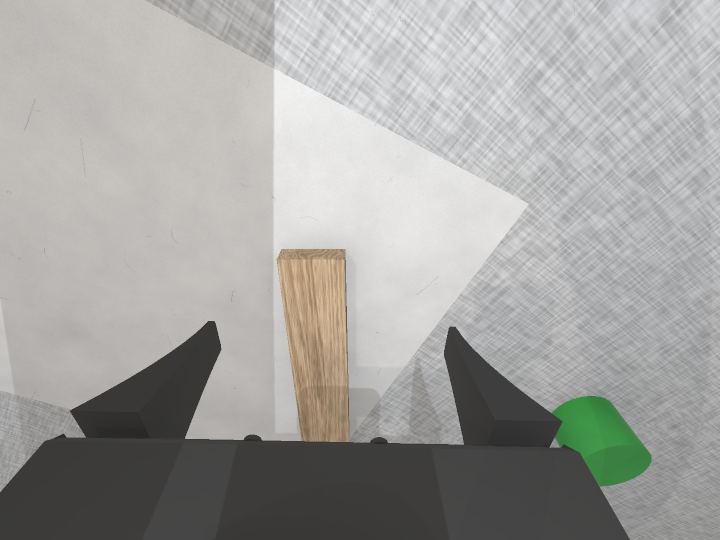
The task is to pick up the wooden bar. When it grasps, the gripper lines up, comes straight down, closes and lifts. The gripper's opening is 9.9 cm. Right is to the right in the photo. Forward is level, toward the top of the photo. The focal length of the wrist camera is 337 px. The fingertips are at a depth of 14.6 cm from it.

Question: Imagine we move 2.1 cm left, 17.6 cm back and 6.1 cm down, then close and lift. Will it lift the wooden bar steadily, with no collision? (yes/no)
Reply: yes

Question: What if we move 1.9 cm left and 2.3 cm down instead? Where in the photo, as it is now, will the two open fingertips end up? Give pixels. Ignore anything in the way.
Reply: (197, 303) and (398, 308)

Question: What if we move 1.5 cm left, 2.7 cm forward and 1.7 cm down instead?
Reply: (185, 261) and (411, 267)

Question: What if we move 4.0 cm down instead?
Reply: (246, 284) and (430, 289)

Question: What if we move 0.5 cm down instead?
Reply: (221, 327) and (443, 332)
